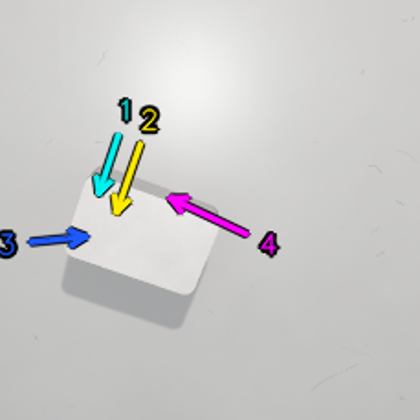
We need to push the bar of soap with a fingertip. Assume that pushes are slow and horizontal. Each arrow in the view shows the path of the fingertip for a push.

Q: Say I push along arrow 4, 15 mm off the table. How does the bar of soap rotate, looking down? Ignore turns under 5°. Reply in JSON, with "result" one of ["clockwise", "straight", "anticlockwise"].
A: {"result": "anticlockwise"}
